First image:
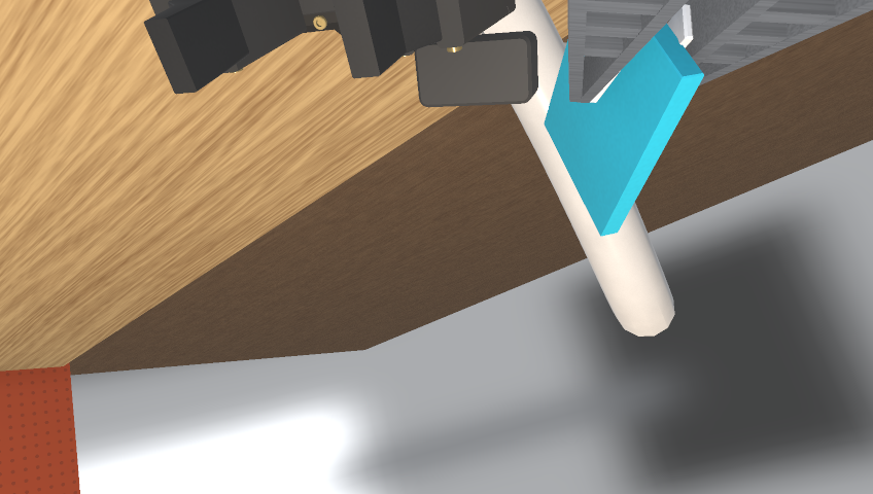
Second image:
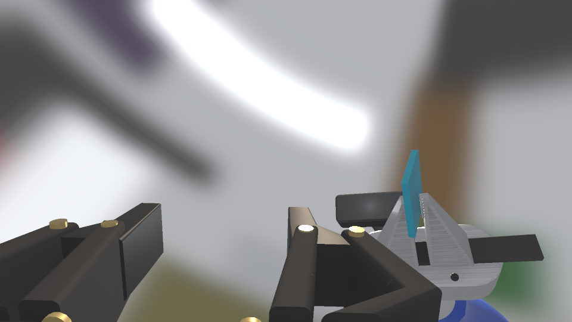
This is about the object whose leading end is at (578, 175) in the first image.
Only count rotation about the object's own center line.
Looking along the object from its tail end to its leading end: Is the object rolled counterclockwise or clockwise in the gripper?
counterclockwise
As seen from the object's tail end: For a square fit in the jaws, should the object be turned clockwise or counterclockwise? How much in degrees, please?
clockwise, 15 deg
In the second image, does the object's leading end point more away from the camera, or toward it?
toward
